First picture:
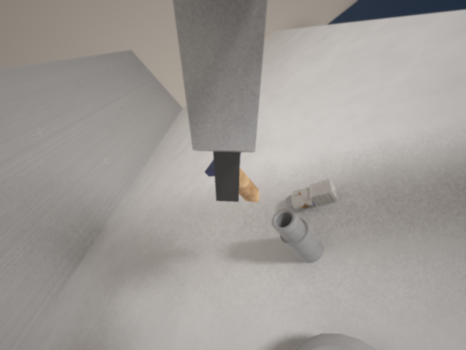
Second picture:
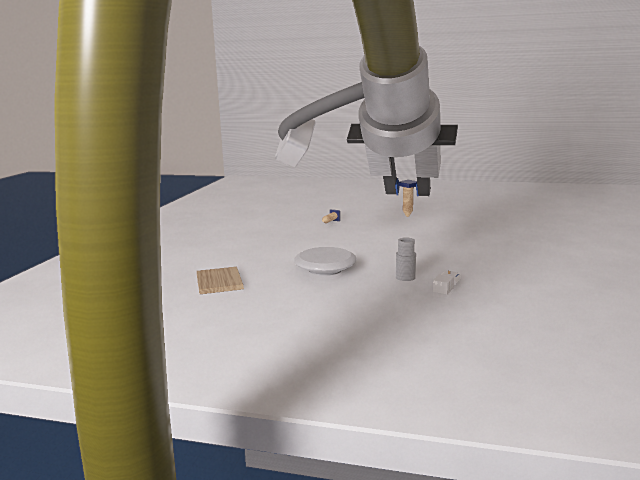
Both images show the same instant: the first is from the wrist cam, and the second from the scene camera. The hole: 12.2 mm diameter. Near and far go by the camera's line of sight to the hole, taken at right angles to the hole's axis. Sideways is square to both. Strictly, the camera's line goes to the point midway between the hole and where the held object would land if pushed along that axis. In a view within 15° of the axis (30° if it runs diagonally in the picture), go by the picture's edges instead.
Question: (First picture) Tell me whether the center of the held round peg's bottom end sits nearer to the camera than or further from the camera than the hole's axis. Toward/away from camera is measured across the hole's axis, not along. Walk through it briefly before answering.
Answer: The first picture: lower end at (257, 200), hole at (283, 218)
The second picture: lower end at (407, 216), hole at (406, 239)
Let g be the gap along the axis, d the offset away from the first picture's camera, and s the offset to the right in the first picture
s ≈ -4.7 mm
In the first picture it looks 18.8 mm out along the axis: 0.7 g + 0.71 d + 0.02 s = 18.8
In the second picture it looks 0.7 mm across the axis (right is positive): 0.96 d + 0.27 s = 0.7
Solving: g = 24.9 mm, d = 2.1 mm
Answer: further
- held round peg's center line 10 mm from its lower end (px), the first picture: (248, 190)
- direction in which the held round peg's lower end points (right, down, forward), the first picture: [0.60, 0.66, 0.46]
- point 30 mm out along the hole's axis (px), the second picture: (407, 212)
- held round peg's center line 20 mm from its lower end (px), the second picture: (408, 198)
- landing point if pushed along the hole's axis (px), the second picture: (407, 238)
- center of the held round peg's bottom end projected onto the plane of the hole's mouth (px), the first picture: (276, 221)
